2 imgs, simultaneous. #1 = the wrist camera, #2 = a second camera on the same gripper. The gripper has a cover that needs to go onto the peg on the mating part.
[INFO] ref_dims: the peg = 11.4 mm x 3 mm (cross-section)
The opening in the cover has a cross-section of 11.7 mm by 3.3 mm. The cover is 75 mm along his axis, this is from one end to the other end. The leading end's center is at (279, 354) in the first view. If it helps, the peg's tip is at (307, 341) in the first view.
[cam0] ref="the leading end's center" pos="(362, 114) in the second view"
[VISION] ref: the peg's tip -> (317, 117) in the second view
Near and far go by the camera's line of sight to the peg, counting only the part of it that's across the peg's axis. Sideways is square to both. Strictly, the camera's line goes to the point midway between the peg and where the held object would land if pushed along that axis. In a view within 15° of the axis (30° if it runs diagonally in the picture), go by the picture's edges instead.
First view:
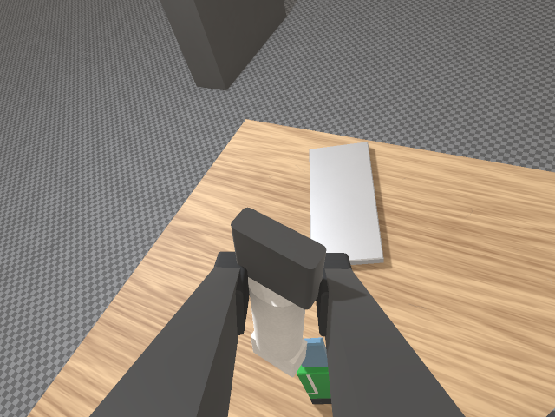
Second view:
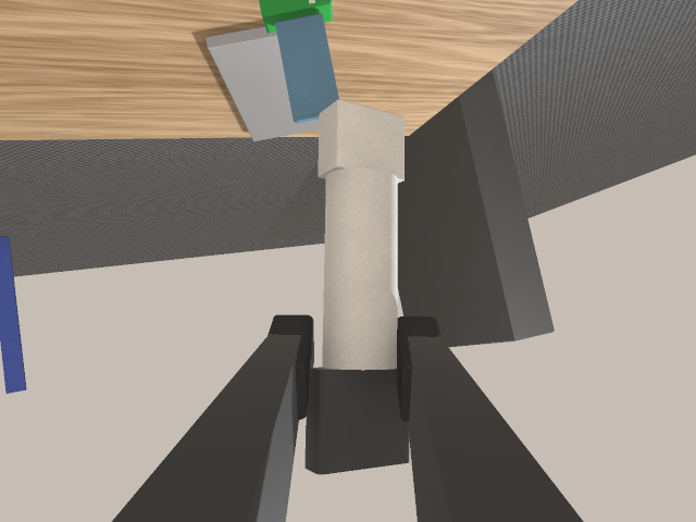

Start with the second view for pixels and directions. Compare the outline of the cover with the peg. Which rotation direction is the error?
Clockwise
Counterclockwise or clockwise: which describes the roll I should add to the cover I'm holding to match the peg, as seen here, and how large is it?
Counterclockwise, 32°.
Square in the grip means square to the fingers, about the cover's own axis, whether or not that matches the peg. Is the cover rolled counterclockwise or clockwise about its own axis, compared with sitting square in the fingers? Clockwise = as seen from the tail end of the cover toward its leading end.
Clockwise
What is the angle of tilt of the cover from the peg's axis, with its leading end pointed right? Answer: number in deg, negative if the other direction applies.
12
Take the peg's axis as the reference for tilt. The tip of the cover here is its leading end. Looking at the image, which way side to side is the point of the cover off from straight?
Right
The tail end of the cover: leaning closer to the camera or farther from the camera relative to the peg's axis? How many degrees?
Closer, 1 deg
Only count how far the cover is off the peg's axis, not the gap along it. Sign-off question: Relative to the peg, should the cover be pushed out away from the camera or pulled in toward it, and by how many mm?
Out away from the camera, 5.1 mm
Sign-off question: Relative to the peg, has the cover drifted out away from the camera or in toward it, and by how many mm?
In toward the camera, 5.1 mm
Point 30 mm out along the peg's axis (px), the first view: (292, 306)
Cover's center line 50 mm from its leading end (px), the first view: (278, 289)
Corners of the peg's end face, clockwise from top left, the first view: (294, 340), (320, 338), (320, 342), (294, 344)
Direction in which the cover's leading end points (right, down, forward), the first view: [0.01, 0.61, 0.79]
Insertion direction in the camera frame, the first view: [0.21, 0.61, 0.77]
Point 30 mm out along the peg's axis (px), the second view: (341, 242)
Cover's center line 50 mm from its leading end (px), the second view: (359, 342)
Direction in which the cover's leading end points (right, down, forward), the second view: [0.01, -0.99, 0.13]
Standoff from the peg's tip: 0.0036 m
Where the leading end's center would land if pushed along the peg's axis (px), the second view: (359, 99)
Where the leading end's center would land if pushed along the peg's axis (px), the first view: (281, 357)
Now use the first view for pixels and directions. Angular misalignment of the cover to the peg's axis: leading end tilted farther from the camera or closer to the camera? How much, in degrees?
Farther, 5 deg
